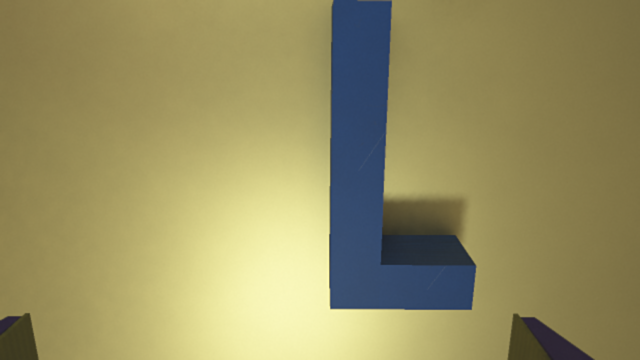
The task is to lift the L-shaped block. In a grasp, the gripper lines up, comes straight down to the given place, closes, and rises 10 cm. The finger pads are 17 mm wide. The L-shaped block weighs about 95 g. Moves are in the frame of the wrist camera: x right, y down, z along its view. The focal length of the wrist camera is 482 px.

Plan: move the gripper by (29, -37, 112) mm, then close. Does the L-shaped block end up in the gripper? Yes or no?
Yes

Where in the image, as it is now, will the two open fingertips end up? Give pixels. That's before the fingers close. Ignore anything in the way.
(256, 174) and (473, 174)

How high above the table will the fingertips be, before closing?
10 mm

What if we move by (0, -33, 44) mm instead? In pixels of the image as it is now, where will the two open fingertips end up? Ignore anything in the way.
(126, 184) and (448, 184)
